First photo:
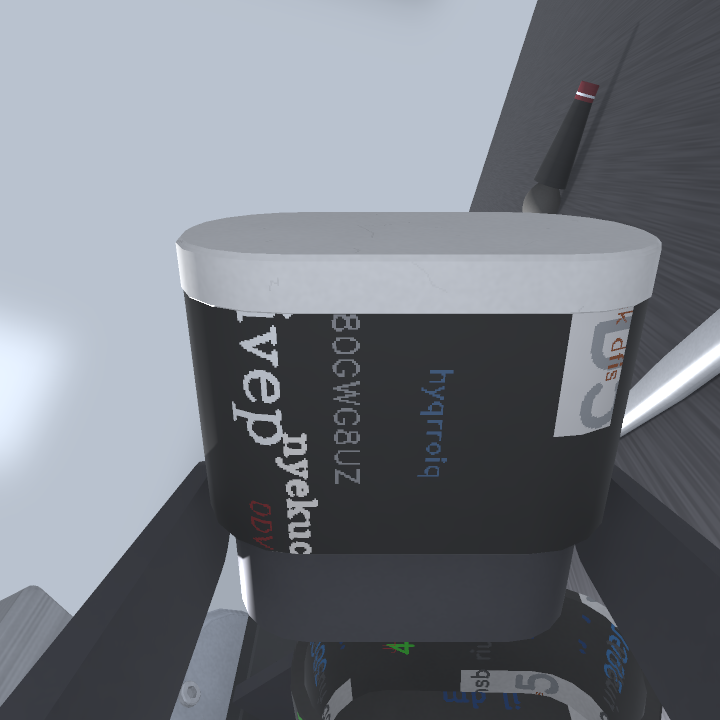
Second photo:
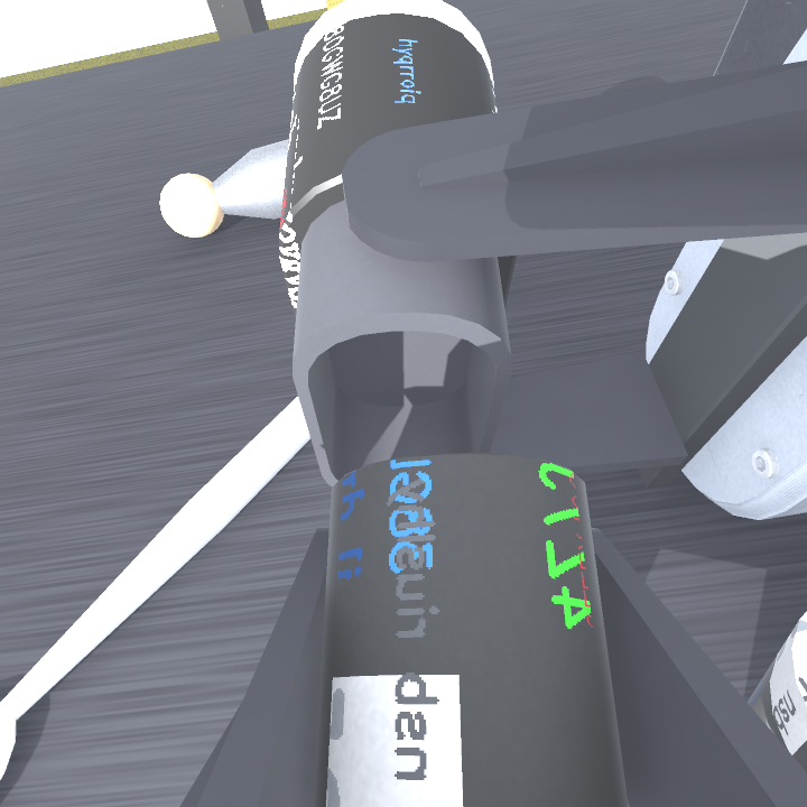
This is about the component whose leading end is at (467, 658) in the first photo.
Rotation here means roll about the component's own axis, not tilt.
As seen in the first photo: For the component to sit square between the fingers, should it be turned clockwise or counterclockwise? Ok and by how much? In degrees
Counterclockwise, 4 degrees
